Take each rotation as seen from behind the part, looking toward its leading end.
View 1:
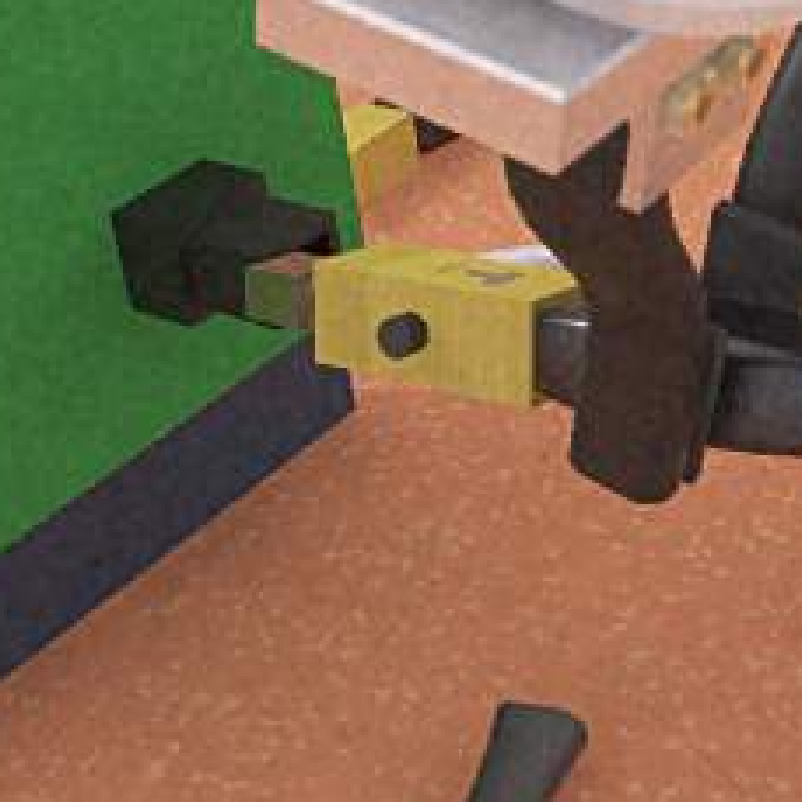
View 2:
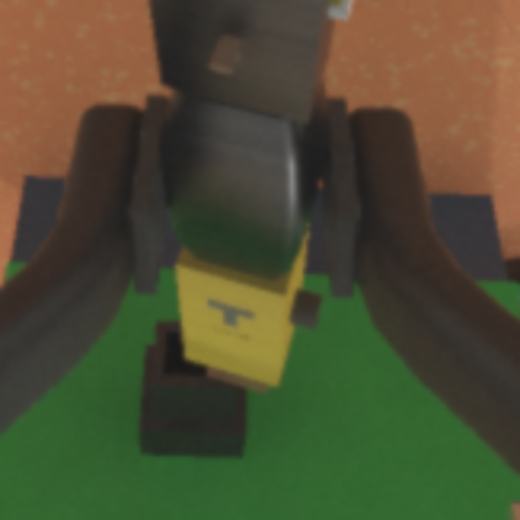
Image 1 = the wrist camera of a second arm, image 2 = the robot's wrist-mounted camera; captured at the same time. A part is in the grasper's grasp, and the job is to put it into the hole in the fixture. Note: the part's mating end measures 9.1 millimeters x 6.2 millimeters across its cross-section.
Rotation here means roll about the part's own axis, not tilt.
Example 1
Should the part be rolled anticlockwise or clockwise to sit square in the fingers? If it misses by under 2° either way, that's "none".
anticlockwise
